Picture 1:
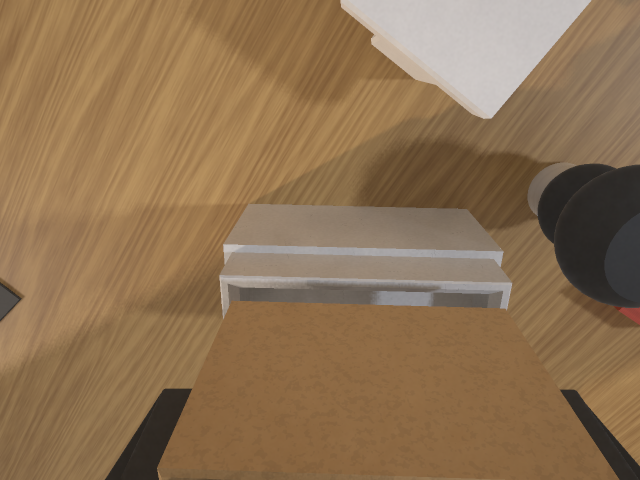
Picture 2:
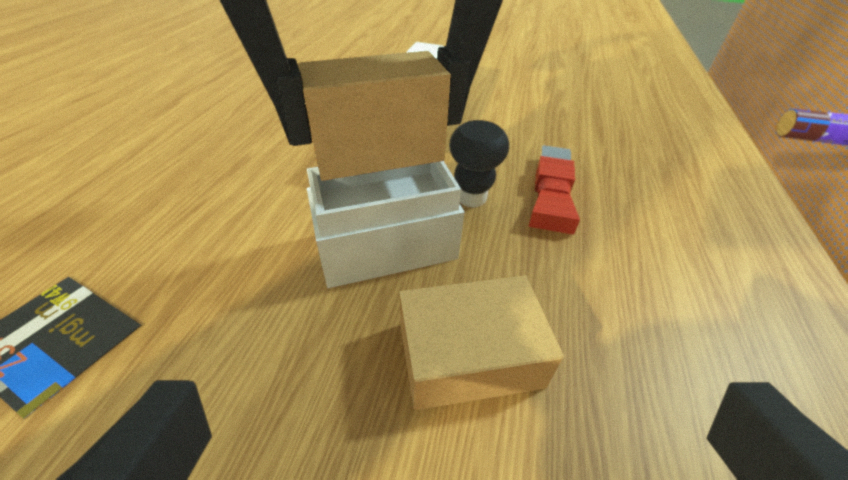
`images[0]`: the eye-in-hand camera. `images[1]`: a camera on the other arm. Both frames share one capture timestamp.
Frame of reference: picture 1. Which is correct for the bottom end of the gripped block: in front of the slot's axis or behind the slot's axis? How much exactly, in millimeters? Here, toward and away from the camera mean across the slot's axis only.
4.5 mm in front

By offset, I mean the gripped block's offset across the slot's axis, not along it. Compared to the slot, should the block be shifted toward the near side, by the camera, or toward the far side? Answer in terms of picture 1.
Toward the far side, 4.5 mm.

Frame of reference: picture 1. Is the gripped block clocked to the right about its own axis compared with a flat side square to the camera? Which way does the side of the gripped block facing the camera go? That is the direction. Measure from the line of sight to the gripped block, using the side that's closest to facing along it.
Yes

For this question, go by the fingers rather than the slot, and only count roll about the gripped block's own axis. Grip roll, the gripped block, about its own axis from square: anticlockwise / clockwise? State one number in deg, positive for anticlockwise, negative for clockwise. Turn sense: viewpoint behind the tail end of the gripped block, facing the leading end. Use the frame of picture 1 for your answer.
-1
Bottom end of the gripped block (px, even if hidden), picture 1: (364, 353)
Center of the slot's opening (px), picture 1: (361, 346)
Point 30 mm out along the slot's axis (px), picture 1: (370, 457)
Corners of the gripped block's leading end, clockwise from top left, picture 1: (235, 301), (500, 309), (482, 401), (242, 393)
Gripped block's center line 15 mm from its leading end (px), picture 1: (369, 408)
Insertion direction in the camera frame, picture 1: [0.02, -0.37, 0.93]
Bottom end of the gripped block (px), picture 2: (378, 156)
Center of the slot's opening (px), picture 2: (382, 178)
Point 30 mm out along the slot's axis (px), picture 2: (378, 115)
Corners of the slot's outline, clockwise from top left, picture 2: (315, 171), (431, 153), (450, 185), (323, 207)
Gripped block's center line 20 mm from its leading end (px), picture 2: (375, 113)
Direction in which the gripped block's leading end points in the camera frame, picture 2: [-0.02, 0.71, 0.70]
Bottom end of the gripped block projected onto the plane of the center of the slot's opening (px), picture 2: (379, 172)
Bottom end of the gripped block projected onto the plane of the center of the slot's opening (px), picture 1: (362, 329)
